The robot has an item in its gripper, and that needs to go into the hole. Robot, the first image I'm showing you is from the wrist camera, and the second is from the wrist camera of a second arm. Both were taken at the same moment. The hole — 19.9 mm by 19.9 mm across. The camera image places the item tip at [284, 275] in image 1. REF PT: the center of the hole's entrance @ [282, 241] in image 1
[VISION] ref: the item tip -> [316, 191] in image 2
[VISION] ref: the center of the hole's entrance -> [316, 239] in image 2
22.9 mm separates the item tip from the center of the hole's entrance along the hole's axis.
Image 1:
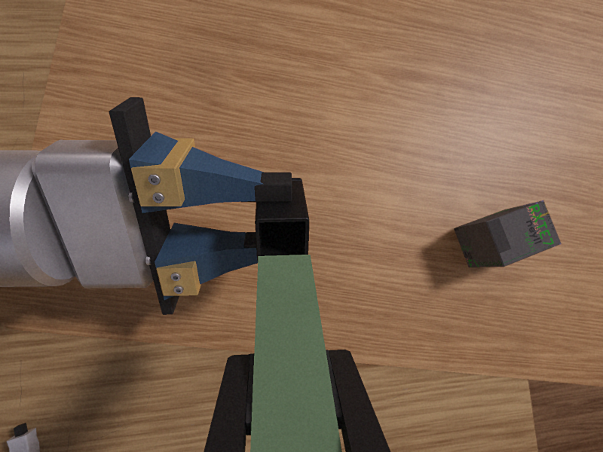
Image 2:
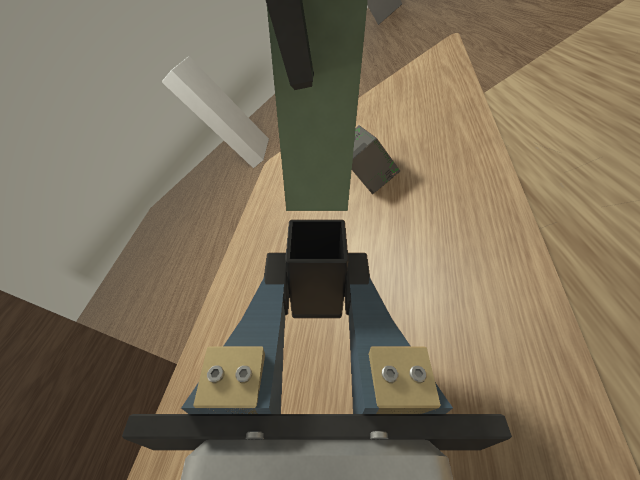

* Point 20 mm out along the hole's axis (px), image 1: [284, 270]
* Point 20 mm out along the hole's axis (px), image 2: [316, 198]
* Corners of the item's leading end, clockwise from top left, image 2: [289, 175], [344, 175], [347, 211], [286, 211]
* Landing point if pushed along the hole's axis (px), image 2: [316, 239]
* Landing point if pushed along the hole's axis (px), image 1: [282, 241]
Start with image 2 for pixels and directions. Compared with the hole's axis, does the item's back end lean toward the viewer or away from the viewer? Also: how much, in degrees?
0 degrees
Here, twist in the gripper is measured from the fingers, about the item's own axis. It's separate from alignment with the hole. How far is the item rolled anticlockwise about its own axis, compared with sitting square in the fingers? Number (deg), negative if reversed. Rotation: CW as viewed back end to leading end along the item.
0
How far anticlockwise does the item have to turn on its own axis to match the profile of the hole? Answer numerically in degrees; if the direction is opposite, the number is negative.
0
